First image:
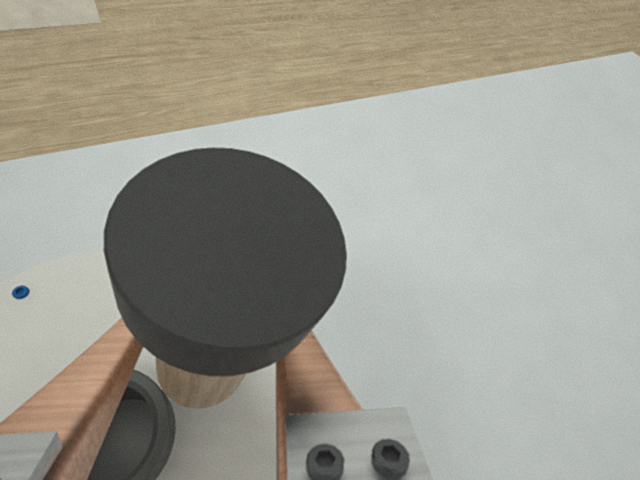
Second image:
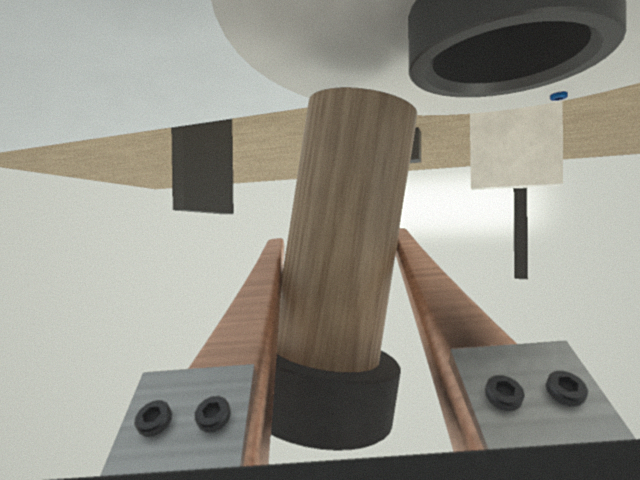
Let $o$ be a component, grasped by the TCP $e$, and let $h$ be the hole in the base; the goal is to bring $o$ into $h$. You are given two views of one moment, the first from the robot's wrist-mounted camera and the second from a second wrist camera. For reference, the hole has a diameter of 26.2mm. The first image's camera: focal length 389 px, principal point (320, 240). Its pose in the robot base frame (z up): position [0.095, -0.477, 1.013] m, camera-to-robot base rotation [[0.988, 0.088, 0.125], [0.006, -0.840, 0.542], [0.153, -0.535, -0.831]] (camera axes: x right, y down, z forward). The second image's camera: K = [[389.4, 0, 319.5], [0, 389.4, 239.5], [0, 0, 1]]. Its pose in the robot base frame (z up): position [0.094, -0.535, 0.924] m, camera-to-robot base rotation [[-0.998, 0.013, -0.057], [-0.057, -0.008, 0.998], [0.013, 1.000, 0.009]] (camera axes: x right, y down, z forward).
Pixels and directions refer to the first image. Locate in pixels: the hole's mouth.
(98, 434)
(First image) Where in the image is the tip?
(202, 362)
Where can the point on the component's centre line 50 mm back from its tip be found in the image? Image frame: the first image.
(222, 290)
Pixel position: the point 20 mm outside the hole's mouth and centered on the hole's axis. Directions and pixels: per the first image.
(69, 423)
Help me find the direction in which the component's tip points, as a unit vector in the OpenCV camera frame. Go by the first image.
[-0.31, 0.52, 0.79]
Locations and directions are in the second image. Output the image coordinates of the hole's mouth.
(505, 64)
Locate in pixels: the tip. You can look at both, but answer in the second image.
(362, 109)
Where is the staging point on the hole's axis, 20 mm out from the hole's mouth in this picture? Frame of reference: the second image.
(506, 172)
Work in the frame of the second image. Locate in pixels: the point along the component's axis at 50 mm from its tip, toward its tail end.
(329, 322)
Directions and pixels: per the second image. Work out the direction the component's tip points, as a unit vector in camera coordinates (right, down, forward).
[0.15, -0.99, -0.01]
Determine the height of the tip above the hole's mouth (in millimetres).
2 mm
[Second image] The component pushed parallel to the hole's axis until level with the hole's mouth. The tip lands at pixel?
(362, 99)
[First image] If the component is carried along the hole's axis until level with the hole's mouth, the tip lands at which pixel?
(203, 364)
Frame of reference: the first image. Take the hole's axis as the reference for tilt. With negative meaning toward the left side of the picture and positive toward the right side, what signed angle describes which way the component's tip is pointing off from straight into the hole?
-9.4°
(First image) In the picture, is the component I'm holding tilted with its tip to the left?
Yes
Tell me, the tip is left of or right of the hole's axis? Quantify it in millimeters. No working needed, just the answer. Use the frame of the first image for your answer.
Right, 24 mm
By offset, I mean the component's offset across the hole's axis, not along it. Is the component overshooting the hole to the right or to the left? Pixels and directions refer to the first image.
right
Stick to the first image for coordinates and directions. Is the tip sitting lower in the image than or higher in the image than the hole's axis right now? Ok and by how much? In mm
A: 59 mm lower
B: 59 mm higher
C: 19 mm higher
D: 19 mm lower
C
